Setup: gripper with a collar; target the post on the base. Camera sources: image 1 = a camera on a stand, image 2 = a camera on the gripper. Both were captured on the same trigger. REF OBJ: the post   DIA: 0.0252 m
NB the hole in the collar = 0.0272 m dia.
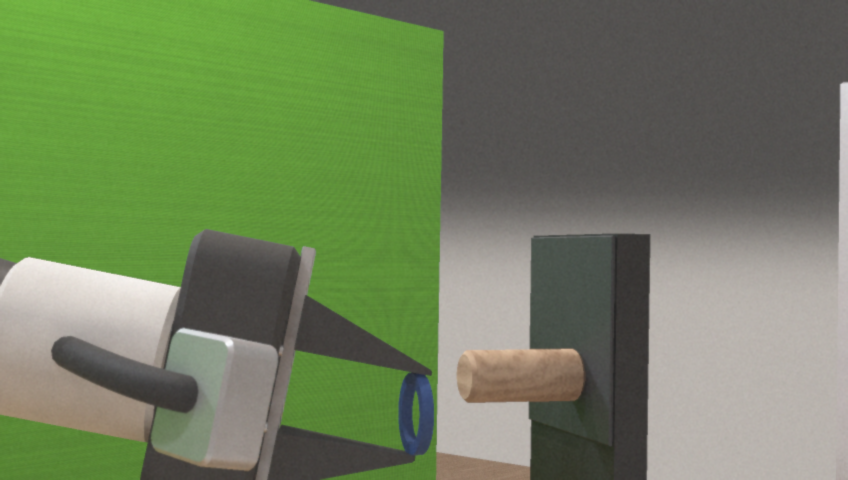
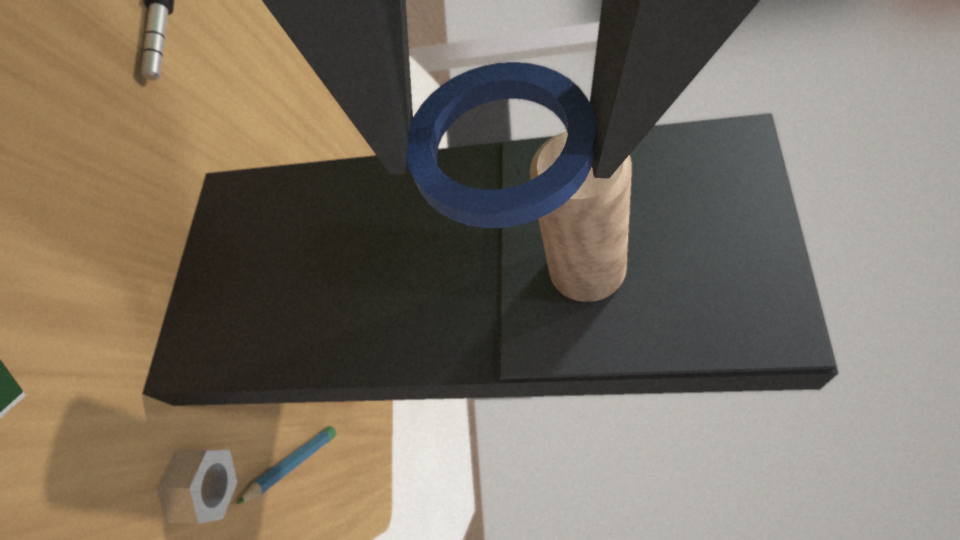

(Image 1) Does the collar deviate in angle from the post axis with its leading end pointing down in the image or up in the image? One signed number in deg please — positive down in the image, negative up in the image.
1

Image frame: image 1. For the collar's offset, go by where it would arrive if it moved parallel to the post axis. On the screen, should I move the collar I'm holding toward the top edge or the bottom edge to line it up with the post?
top

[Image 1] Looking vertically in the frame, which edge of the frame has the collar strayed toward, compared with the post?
The bottom edge
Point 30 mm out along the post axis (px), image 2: (572, 73)
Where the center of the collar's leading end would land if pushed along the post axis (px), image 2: (519, 216)
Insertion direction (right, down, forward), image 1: [0.95, 0.02, 0.31]

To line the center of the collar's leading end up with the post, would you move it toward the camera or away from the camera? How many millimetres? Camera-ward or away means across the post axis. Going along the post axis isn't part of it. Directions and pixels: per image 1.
Away, 12 mm

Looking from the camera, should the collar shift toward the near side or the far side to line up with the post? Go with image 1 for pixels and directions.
Far side
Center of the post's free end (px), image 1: (464, 376)
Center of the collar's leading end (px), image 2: (501, 149)
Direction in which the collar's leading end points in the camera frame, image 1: [0.95, 0.04, 0.31]
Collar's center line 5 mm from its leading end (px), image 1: (411, 413)
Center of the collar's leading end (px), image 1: (421, 413)
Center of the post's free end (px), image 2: (579, 163)
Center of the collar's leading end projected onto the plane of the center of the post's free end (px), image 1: (474, 412)
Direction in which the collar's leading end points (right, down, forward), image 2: [0.18, 0.46, 0.87]
